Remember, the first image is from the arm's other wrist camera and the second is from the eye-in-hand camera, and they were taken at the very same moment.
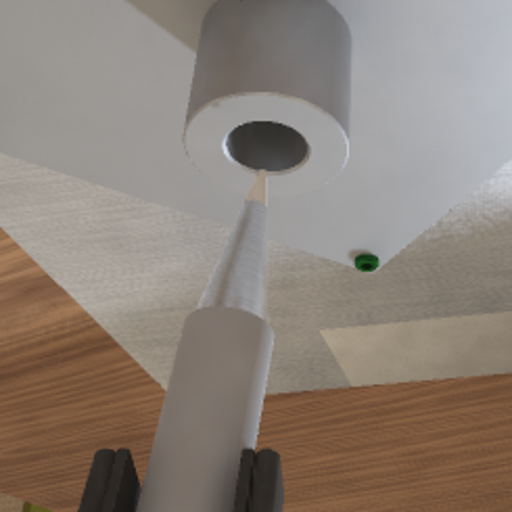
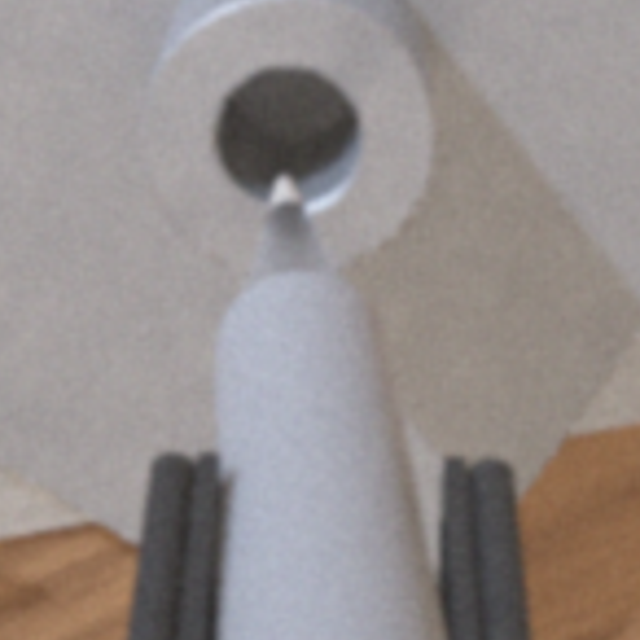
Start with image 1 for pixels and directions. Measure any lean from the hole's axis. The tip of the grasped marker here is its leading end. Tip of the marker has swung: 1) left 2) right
2

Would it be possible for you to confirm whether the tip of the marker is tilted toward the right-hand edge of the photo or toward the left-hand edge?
It is tilted toward the right-hand edge.

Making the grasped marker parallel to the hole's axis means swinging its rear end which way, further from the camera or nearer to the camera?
Further

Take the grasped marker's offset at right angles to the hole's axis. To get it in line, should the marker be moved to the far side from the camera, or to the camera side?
To the far side from the camera, 2.2 mm.

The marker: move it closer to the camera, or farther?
Farther
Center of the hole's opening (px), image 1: (266, 149)
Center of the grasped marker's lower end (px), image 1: (262, 172)
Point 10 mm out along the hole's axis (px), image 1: (262, 194)
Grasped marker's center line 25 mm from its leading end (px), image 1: (237, 292)
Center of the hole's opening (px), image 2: (288, 139)
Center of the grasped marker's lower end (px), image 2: (284, 184)
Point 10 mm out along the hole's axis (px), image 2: (284, 173)
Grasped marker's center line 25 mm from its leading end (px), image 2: (297, 308)
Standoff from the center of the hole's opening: 6.8 mm
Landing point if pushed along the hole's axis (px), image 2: (286, 160)
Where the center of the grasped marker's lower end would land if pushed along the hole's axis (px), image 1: (265, 141)

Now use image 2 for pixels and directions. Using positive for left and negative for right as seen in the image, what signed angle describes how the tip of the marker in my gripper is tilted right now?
4.6°

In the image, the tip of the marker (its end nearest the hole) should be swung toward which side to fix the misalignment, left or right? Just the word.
right
